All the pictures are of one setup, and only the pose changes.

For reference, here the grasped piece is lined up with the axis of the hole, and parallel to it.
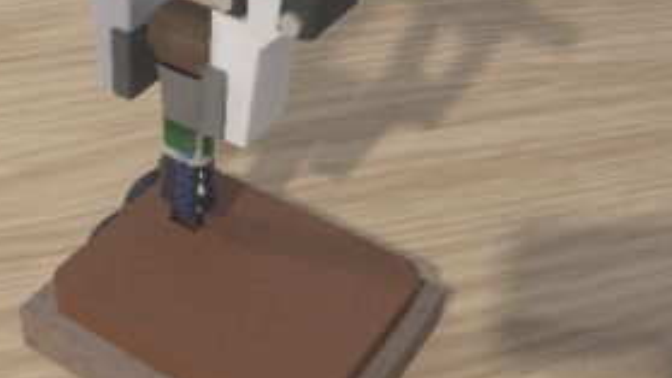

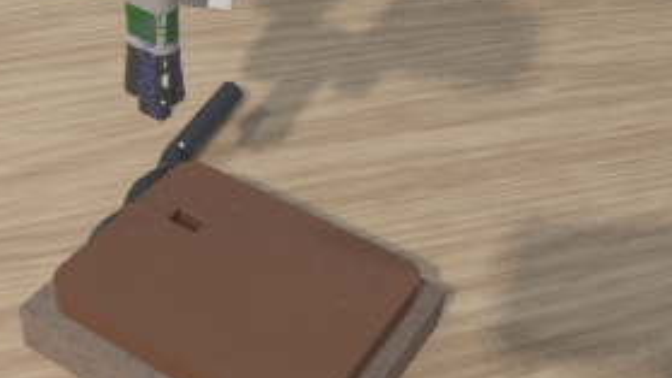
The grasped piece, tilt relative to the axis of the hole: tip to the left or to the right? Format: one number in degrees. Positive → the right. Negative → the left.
1
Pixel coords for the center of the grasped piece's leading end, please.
(155, 113)
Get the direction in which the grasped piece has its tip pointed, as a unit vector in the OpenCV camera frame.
[0.00, 0.72, 0.69]

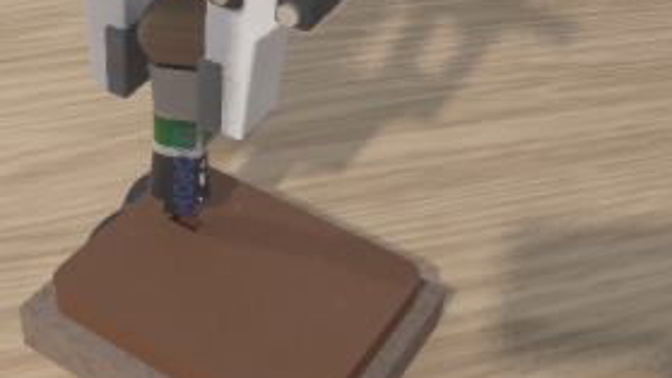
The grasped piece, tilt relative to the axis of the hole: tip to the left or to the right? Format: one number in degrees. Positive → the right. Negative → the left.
-1
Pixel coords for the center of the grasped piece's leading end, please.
(178, 210)
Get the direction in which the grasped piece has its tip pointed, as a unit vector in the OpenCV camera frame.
[-0.03, 0.73, 0.68]

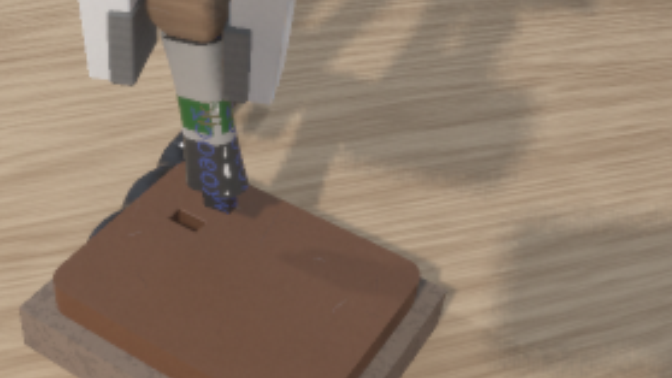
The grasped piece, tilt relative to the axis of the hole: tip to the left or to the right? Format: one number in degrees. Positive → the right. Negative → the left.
9
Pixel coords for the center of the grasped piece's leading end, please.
(221, 206)
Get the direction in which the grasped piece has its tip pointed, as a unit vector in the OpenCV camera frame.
[0.14, 0.80, 0.59]

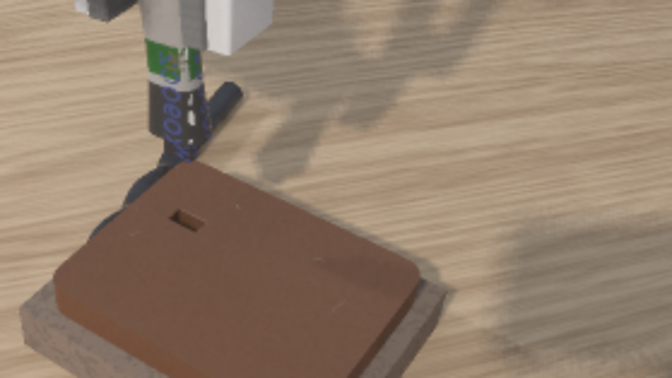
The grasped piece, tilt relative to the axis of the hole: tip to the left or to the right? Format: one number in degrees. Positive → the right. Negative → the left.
4
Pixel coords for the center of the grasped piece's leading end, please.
(182, 155)
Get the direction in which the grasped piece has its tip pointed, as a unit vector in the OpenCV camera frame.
[0.06, 0.77, 0.63]

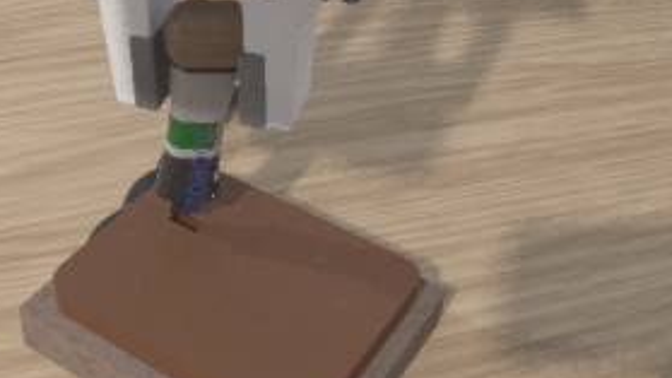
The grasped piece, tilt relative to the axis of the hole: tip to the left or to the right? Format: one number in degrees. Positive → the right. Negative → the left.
-5
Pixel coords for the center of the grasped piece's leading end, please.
(183, 208)
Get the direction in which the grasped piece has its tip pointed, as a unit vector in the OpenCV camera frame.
[-0.11, 0.69, 0.71]
